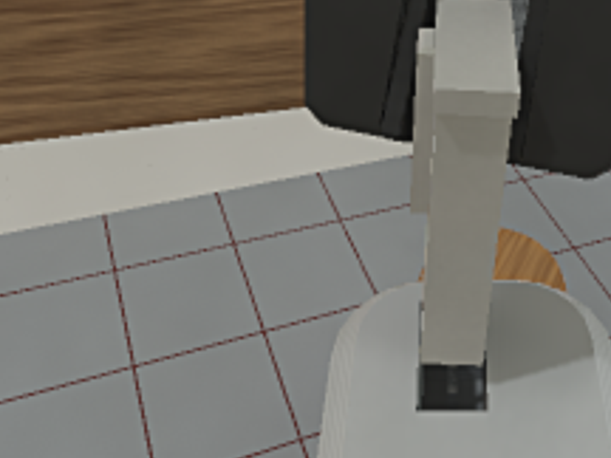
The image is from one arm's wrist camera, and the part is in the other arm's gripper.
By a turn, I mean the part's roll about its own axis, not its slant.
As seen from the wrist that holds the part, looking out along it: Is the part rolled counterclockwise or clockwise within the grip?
Counterclockwise
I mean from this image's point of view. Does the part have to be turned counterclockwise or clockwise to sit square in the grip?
Clockwise
